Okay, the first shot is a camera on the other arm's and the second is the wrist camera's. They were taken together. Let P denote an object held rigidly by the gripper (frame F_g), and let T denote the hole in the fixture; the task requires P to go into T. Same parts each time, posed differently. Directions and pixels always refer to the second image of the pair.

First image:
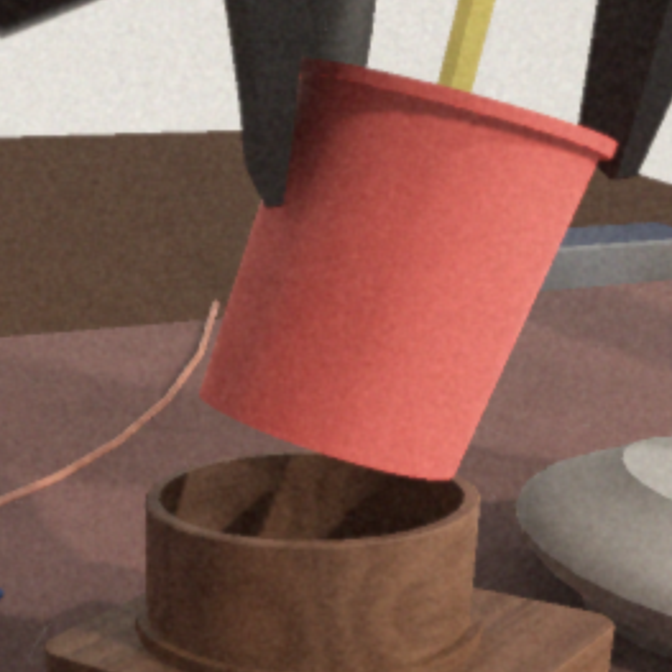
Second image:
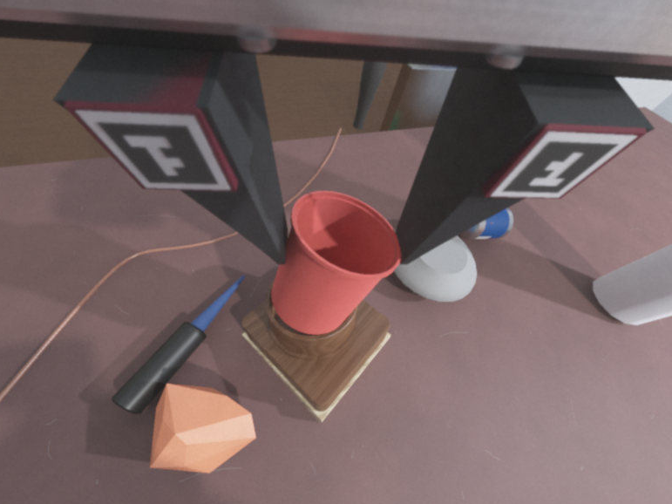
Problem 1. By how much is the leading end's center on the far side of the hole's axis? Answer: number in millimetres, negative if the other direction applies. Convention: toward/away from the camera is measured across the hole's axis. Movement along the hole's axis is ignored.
-9
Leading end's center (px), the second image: (311, 297)
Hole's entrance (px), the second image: (312, 295)
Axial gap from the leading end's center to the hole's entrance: 13 mm

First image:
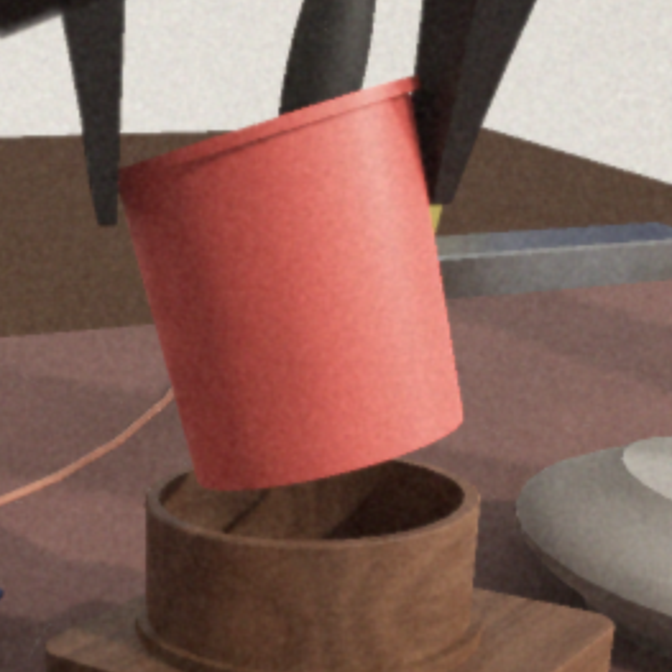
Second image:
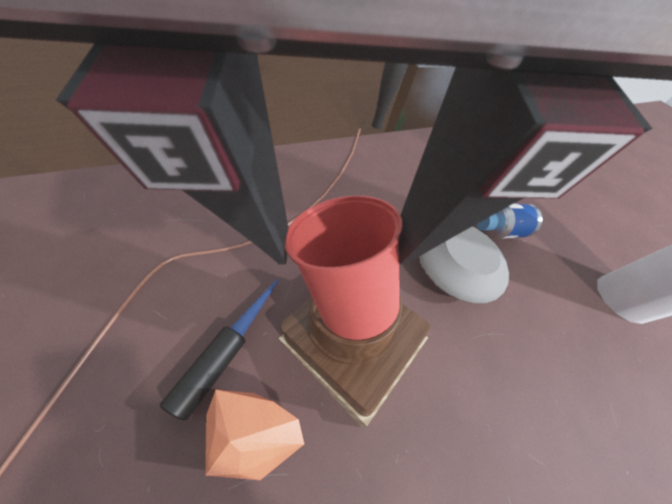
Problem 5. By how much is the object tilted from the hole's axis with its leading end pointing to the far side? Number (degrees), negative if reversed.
-4
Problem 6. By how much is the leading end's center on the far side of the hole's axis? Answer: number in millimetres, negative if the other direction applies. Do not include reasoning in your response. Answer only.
-9
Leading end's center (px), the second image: (359, 303)
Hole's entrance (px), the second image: (355, 299)
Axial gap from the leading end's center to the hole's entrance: 10 mm
